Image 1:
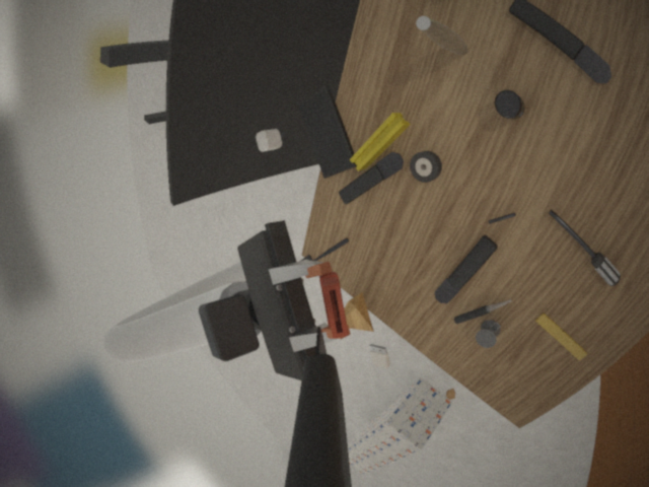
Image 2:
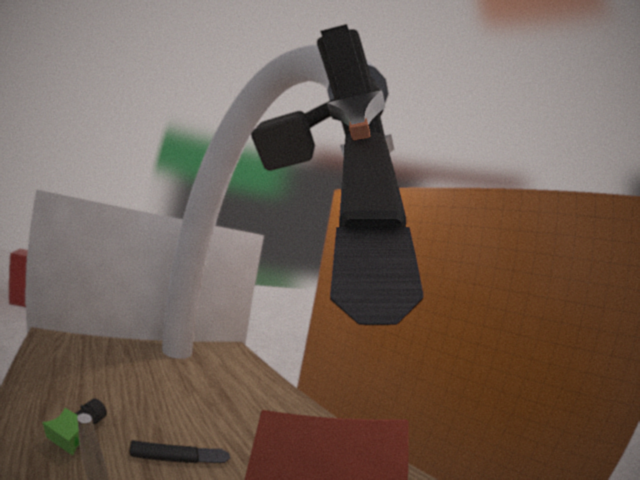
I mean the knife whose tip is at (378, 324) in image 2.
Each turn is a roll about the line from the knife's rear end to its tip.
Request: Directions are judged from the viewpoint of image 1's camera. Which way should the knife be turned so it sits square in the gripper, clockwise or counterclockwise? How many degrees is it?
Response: 12° clockwise
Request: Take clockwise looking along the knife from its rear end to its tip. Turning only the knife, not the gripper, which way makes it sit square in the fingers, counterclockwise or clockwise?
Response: Clockwise
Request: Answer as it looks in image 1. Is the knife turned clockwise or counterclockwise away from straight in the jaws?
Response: Counterclockwise
